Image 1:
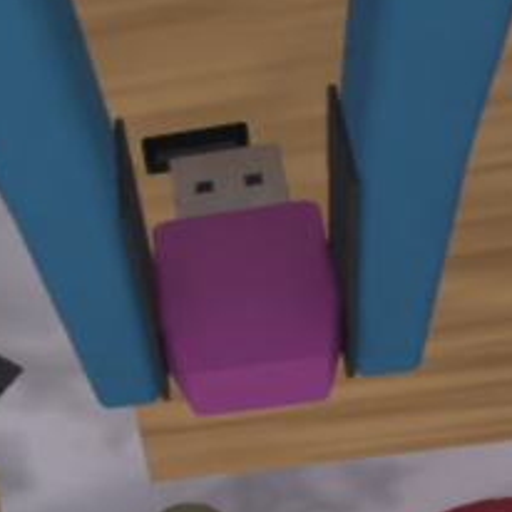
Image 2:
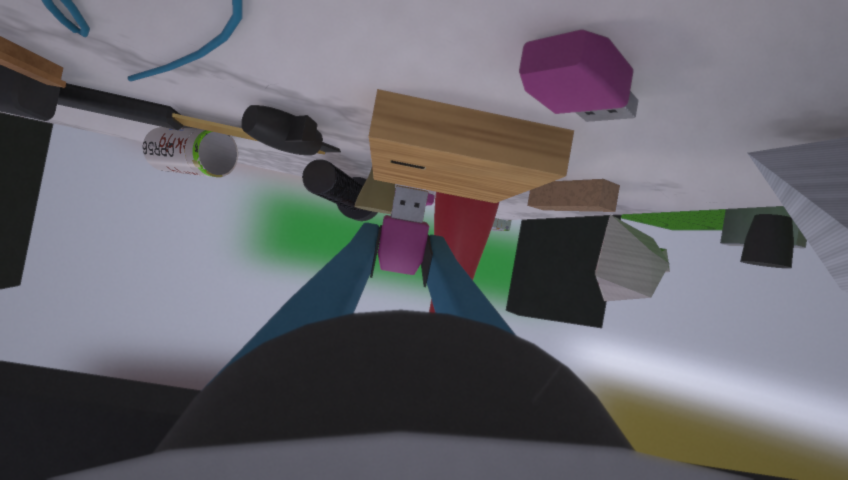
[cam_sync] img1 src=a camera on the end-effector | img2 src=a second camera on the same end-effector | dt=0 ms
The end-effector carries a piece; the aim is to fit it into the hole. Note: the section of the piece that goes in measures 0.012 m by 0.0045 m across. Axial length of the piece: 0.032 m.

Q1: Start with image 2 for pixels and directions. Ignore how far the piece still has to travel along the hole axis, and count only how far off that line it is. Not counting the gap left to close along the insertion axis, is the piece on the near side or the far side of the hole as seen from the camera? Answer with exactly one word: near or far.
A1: near

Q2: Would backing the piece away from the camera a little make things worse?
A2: No

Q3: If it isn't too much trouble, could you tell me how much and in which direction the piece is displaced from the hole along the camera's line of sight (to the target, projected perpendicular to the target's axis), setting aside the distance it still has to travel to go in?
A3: 2.0 mm toward the camera

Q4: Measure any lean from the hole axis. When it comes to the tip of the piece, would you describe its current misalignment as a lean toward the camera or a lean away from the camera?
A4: Toward

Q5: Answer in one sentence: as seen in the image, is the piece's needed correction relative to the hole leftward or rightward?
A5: Its needed correction is leftward.

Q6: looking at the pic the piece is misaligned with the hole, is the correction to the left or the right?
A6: to the left

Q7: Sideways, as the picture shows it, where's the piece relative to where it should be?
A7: Too far right
